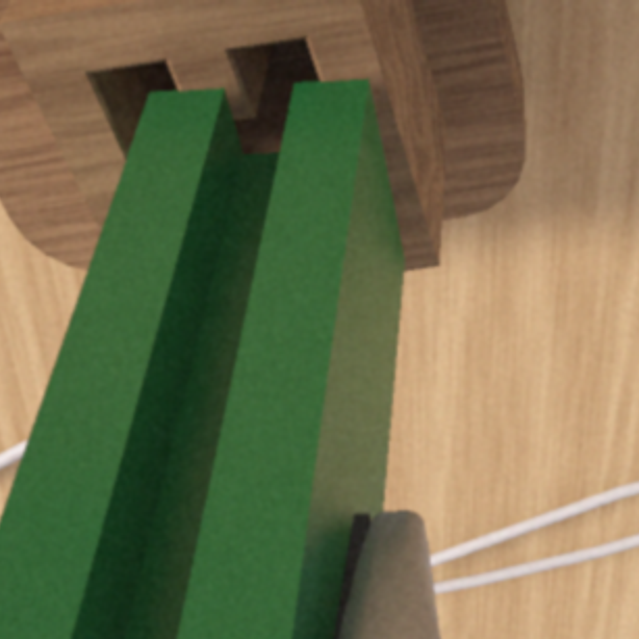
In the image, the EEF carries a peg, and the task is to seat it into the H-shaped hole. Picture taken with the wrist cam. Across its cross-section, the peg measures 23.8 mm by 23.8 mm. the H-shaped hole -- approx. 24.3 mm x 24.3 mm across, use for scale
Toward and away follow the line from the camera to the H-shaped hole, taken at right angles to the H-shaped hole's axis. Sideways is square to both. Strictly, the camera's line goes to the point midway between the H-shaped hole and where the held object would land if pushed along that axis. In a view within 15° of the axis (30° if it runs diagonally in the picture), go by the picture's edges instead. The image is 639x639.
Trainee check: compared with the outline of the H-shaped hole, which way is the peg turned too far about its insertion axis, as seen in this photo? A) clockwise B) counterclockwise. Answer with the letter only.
A
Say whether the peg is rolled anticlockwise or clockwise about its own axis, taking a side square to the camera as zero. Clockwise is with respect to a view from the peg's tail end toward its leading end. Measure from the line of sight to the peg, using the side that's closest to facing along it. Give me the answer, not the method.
anticlockwise
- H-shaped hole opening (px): (236, 154)
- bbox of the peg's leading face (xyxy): [167, 82, 394, 264]
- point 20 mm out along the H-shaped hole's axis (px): (211, 253)
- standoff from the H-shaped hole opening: 2.5 mm
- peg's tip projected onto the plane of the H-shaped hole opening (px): (287, 166)
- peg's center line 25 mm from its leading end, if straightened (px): (259, 305)
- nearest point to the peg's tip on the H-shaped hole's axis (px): (233, 166)
